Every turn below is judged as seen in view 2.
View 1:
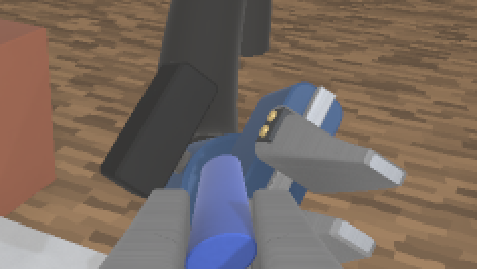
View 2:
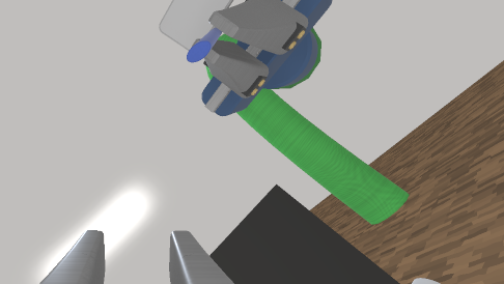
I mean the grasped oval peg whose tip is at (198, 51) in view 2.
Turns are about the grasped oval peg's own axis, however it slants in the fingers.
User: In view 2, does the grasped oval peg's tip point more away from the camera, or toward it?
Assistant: Toward
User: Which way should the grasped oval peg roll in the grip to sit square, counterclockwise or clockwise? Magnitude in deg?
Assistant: Counterclockwise, 20.4°
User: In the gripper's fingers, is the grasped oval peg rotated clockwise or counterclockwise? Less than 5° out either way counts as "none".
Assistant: Clockwise
